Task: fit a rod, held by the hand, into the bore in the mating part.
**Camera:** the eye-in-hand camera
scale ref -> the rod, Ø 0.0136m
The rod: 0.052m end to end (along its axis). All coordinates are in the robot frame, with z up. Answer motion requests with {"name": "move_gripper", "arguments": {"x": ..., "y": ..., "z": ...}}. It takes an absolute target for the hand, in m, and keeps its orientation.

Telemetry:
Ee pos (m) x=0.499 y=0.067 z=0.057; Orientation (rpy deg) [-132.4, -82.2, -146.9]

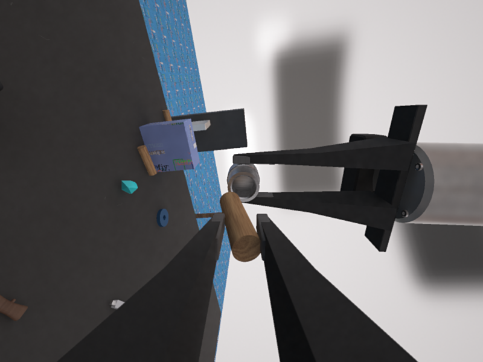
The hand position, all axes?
x=0.499 y=0.067 z=0.057
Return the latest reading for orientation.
[-132.4, -82.2, -146.9]
